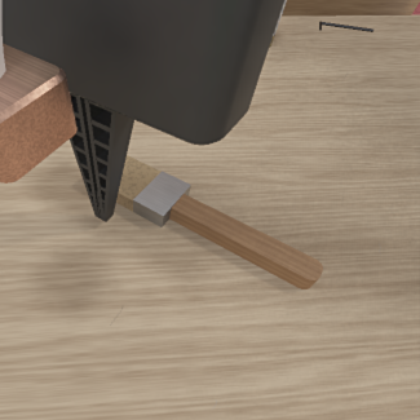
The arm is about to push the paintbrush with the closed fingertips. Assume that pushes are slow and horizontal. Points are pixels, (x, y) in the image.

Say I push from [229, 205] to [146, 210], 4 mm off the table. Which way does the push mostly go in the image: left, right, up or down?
left

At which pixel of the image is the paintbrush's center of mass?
[178, 207]

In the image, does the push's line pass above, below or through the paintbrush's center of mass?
Through it

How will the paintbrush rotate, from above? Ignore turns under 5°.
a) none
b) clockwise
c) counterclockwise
a
